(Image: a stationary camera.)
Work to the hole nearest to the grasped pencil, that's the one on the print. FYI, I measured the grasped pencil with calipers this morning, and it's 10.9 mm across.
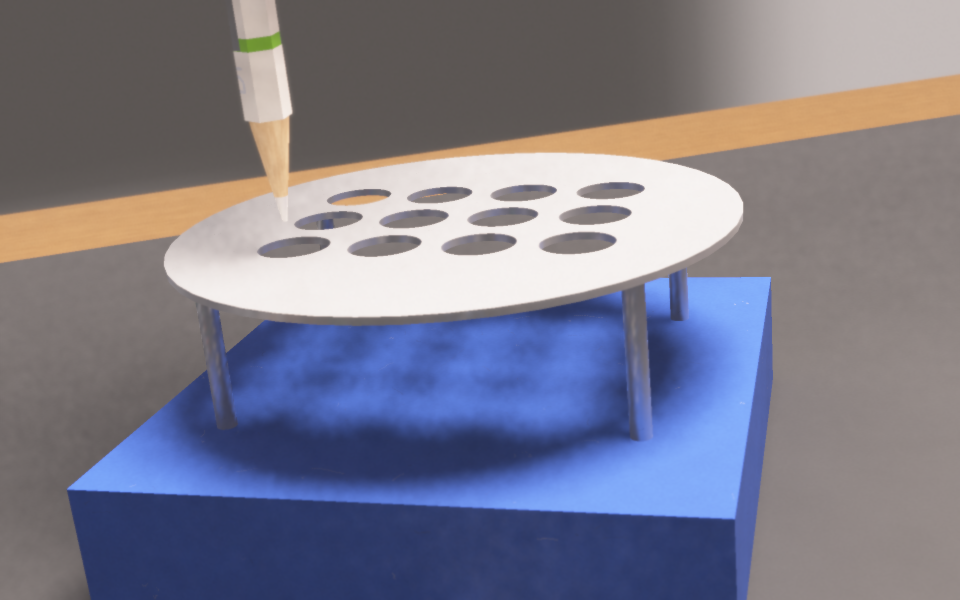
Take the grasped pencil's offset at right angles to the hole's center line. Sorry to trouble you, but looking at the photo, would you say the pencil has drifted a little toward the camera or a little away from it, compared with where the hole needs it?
toward
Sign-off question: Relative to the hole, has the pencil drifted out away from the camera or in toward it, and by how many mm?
In toward the camera, 3 mm
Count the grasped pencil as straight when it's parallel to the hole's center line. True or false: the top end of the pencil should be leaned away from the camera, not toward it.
True
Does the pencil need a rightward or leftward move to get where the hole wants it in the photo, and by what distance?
Rightward, 1 mm
